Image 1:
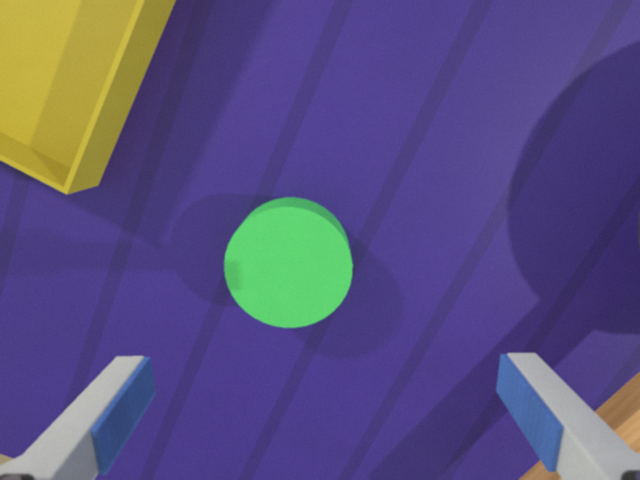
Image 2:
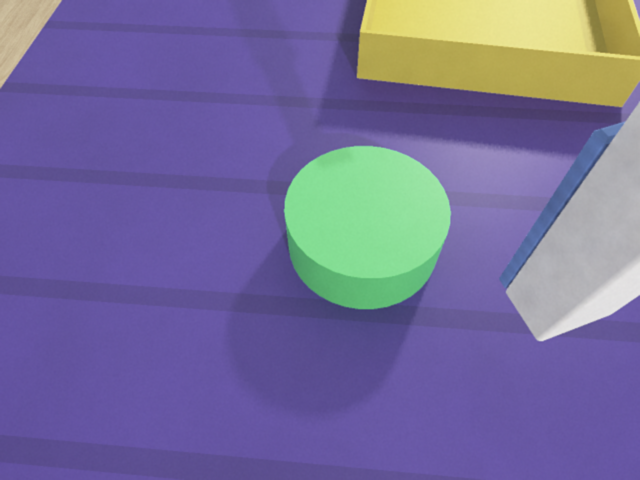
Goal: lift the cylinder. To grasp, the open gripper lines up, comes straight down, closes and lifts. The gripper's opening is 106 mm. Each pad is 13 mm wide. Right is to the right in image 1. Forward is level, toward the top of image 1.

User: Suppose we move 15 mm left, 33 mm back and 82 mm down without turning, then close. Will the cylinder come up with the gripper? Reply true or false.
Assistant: false

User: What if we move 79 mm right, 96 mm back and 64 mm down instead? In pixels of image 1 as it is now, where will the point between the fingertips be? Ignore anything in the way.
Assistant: [476, 463]

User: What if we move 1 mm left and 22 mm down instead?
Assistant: [322, 337]

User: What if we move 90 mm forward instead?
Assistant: [326, 58]

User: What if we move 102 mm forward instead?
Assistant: [326, 2]

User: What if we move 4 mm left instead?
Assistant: [311, 373]

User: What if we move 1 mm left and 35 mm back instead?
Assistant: [321, 464]
